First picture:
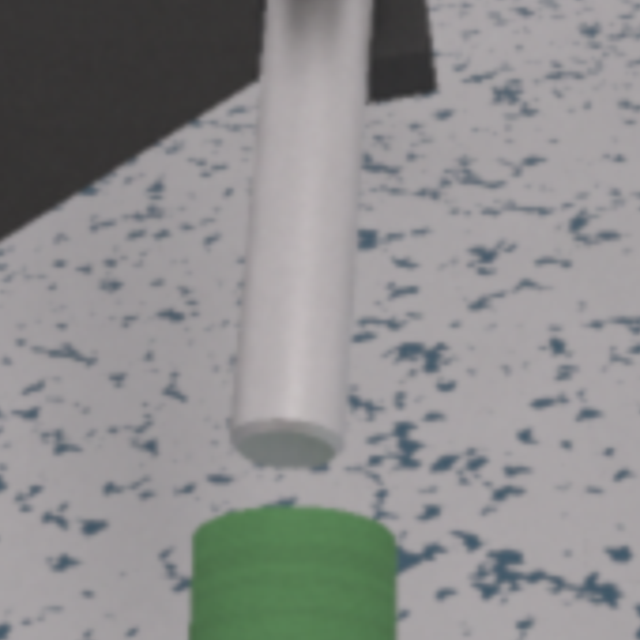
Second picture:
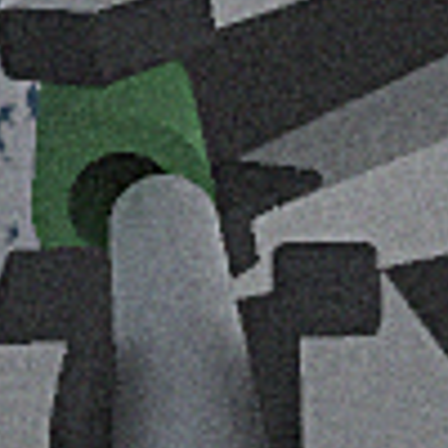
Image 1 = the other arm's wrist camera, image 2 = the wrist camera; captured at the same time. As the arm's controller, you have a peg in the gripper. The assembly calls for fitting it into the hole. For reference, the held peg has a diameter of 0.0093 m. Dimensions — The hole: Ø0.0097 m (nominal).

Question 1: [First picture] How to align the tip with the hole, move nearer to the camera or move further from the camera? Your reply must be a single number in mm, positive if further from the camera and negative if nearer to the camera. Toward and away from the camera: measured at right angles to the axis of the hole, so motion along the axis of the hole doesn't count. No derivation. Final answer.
3.2

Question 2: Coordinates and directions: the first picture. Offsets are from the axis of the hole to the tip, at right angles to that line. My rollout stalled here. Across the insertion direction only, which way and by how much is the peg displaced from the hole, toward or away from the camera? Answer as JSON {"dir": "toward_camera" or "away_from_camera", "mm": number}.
{"dir": "toward_camera", "mm": 3.2}

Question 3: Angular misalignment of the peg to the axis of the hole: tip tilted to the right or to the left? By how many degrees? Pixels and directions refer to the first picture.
3° left

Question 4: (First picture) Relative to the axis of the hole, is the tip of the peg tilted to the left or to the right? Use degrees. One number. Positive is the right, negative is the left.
-3
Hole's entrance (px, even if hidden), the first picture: (294, 541)
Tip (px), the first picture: (286, 450)
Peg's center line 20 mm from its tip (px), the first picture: (302, 230)
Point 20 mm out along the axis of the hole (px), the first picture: (298, 316)
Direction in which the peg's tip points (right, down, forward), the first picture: [-0.05, 0.92, -0.38]
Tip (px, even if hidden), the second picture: (163, 226)
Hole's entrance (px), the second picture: (123, 204)
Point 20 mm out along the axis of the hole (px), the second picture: (128, 277)
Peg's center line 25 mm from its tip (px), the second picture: (173, 310)
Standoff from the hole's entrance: 6.5 mm
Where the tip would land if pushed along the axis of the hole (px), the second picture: (160, 204)
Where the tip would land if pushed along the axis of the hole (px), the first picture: (284, 527)

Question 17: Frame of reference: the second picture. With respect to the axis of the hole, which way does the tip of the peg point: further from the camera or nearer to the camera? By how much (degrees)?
3° further
